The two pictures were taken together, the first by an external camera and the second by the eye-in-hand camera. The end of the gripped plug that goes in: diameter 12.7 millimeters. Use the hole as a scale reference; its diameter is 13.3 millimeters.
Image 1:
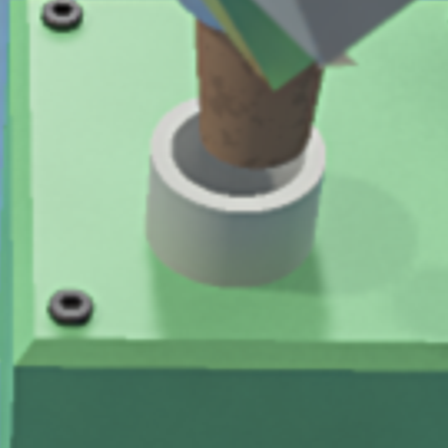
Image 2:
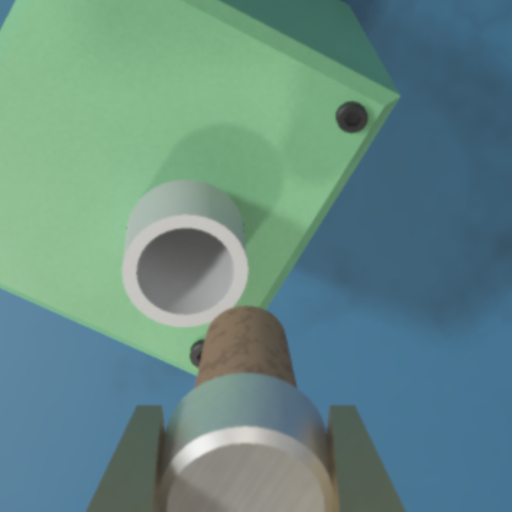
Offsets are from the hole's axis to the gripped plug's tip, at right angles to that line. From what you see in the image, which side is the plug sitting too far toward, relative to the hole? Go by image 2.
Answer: The right
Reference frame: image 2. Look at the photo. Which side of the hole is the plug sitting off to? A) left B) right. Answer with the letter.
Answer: B
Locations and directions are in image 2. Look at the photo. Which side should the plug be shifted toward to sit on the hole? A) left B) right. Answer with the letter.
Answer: A
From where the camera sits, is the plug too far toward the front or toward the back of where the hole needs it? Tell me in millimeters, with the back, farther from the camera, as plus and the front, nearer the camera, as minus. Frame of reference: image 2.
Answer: +4 mm
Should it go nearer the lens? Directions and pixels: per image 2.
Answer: Yes
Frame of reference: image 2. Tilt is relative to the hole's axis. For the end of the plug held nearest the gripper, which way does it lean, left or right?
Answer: left
